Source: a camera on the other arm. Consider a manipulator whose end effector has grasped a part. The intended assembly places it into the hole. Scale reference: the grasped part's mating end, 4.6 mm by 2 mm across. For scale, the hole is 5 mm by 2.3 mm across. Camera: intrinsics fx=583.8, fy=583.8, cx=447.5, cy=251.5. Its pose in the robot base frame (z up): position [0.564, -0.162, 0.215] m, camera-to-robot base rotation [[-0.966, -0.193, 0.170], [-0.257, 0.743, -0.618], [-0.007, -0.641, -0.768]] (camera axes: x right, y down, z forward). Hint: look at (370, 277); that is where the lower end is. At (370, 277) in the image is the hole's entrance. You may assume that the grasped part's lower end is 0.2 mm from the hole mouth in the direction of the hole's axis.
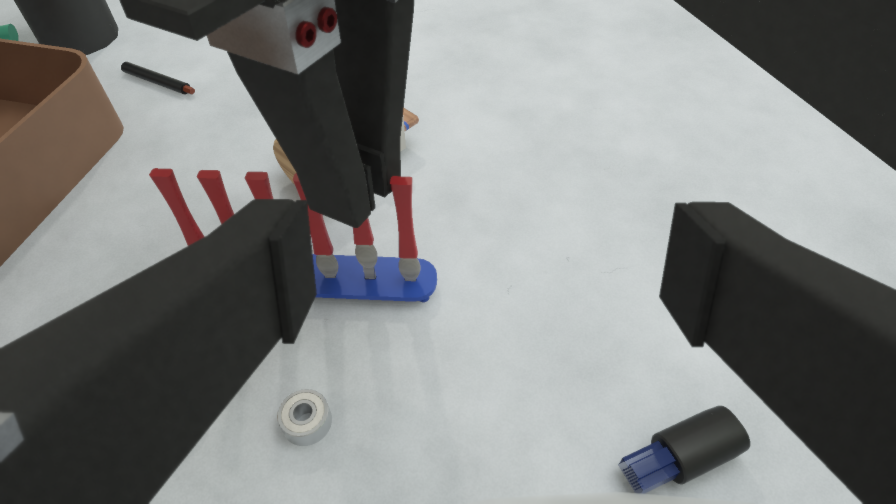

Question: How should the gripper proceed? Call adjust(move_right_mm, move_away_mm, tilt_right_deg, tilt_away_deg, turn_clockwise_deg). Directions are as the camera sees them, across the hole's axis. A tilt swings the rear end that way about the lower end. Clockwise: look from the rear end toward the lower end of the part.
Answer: adjust(-0.1, -0.1, 0, 0, 0)
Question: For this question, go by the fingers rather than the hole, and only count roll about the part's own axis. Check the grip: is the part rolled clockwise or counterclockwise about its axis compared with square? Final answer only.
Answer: Counterclockwise
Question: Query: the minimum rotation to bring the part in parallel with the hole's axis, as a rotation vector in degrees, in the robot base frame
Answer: [0, 0, 0]
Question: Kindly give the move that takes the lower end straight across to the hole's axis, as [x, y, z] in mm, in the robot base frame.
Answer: [0.0, 0.1, 0.0]
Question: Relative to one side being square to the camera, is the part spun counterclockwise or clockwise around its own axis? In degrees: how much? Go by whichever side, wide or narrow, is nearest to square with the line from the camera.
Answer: Can't tell exactly from this view: probably between 30° clockwise and 2° clockwise. A closer look or another angle would help.
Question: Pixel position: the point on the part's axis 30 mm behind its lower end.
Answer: (362, 229)
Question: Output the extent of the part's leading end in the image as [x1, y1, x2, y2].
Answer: [364, 275, 375, 279]
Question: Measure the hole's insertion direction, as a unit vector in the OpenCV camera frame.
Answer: [0.01, 0.64, 0.77]
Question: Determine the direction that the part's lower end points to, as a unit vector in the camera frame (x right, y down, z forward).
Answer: [0.01, 0.64, 0.77]
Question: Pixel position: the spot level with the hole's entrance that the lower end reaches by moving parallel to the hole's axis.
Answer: (370, 277)
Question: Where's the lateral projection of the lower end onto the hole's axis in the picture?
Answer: (370, 277)
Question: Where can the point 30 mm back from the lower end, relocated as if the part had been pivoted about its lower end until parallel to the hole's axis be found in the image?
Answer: (361, 229)
